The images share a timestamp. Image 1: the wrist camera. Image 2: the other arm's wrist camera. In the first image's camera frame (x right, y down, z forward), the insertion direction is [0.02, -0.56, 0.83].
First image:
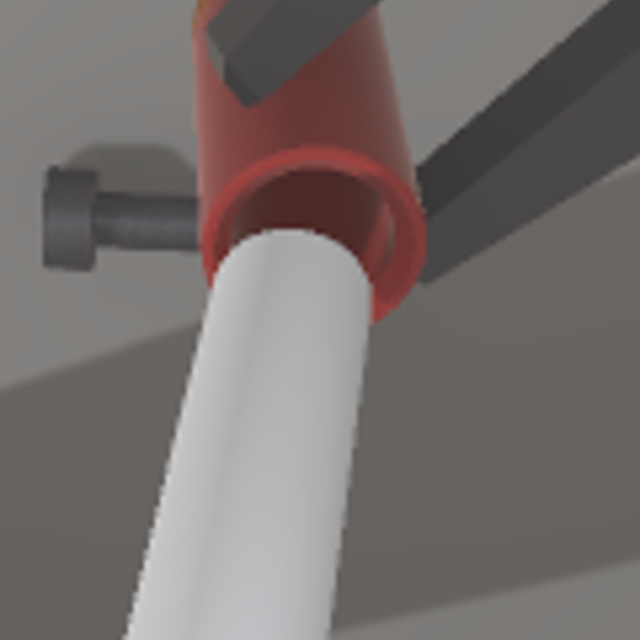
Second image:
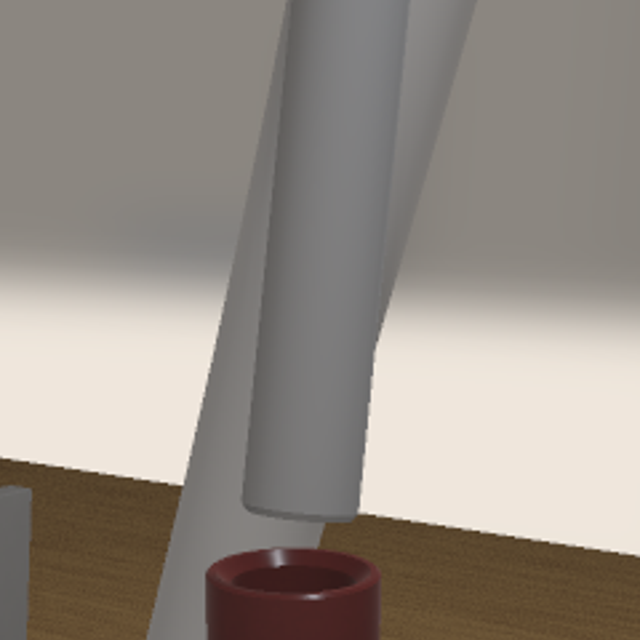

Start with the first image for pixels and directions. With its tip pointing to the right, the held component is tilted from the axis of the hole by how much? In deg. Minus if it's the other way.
9
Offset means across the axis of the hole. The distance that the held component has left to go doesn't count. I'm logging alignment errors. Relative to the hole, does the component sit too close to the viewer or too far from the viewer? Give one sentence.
It sits too far from the viewer.
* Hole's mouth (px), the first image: [314, 249]
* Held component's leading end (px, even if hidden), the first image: [293, 292]
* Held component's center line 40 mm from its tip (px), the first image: [243, 557]
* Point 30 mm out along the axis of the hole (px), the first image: [337, 430]
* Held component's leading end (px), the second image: [299, 515]
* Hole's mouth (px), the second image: [293, 569]
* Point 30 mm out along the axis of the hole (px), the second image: [293, 328]
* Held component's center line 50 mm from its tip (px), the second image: [338, 120]
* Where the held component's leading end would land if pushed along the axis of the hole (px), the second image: [299, 564]
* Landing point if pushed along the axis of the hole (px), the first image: [289, 257]
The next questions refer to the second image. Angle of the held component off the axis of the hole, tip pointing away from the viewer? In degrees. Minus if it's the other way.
-7
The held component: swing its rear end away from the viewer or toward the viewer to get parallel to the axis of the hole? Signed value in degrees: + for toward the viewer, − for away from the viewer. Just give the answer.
7
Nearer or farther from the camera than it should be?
farther
